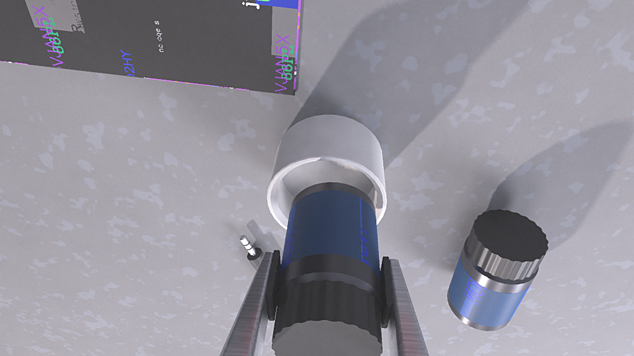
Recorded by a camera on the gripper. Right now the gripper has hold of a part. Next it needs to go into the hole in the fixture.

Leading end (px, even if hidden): (332, 210)
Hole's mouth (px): (326, 203)
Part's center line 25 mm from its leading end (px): (330, 264)
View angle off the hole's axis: 44 degrees
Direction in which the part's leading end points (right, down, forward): [0.06, -0.64, 0.76]
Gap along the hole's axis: 2.6 mm
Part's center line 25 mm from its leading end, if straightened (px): (329, 264)
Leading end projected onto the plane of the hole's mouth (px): (333, 205)
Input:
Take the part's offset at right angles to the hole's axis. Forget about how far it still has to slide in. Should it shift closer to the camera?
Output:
Yes
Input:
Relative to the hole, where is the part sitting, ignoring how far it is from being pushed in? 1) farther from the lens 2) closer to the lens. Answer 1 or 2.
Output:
1
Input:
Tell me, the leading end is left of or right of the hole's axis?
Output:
Right
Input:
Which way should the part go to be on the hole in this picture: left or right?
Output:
left
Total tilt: 0 degrees
